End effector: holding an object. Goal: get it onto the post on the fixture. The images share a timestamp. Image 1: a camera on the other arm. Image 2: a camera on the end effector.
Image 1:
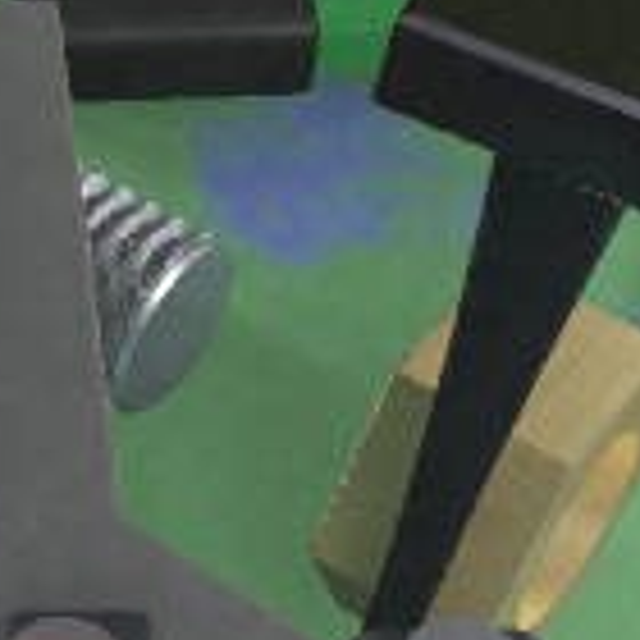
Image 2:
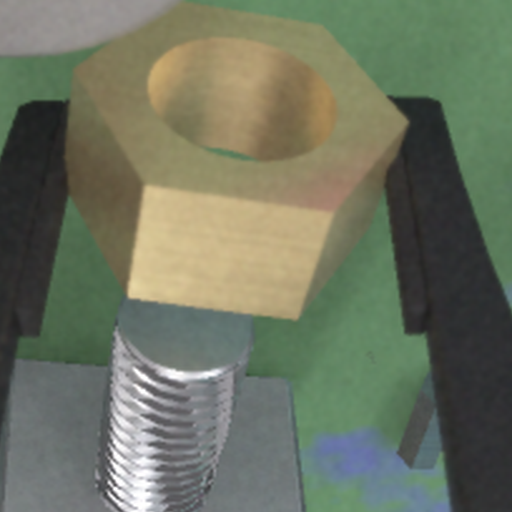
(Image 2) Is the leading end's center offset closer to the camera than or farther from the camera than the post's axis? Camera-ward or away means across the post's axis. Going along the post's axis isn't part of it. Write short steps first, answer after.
Image 2: leading end at [217, 206], post at [186, 319]
Image 1: leading end at [415, 435], post at [179, 330]
Let g be the gap along the axis, d the offset away from image 2's camera, and s the offset to the right in image 2
s ≈ 0.7 mm
In image 2 it looks 13.8 mm out along the axis: 0.64 g + 0.77 d = 13.8
In image 1 it looks 23.6 mm out along the axis: 0.94 g + 0.23 d - 0.26 s = 23.6
Solving: g = 26.3 mm, d = -3.9 mm
Answer: closer
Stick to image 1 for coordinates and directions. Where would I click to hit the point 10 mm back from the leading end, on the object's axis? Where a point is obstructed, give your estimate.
[511, 489]
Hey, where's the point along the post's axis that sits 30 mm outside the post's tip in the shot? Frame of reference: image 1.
[443, 483]
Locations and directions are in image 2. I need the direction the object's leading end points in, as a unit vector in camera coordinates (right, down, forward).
[-0.23, 0.74, 0.63]
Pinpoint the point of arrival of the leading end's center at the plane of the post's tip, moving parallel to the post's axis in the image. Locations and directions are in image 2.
[186, 342]
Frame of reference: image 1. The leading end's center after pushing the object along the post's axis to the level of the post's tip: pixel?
[183, 302]
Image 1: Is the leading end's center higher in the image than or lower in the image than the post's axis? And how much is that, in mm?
2.6 mm higher
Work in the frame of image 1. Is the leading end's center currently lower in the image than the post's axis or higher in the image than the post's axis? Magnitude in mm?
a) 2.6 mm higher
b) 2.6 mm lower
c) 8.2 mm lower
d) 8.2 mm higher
a
